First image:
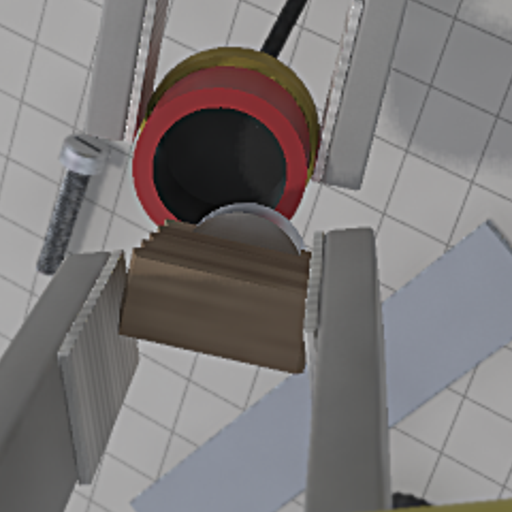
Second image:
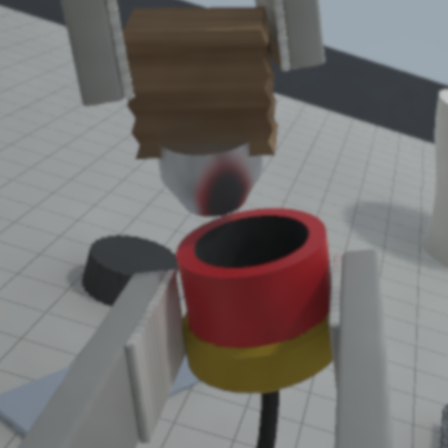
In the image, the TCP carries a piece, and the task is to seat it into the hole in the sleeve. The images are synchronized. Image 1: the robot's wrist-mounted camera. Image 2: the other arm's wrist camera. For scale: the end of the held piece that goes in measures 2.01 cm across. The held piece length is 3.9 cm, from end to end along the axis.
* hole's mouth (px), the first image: [219, 171]
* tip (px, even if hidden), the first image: [251, 256]
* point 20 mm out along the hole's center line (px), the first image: [205, 215]
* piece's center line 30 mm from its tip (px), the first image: [225, 299]
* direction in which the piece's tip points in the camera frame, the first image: [0.00, -0.06, 1.00]
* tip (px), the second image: [215, 198]
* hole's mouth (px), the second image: [252, 240]
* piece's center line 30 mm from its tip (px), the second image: [200, 64]
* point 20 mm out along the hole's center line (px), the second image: [237, 142]
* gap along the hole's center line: 4.2 mm
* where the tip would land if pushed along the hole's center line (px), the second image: [218, 217]
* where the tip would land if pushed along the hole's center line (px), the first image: [253, 246]
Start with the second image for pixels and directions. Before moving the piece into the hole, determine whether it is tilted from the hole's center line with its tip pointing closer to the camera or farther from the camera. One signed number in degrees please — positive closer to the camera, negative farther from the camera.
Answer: -11
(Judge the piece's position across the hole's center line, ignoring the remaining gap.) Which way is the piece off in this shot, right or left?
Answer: It's off to the left.
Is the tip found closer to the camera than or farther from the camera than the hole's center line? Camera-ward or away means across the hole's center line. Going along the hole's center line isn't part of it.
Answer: farther
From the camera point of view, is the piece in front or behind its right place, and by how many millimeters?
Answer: Behind, 13.0 mm
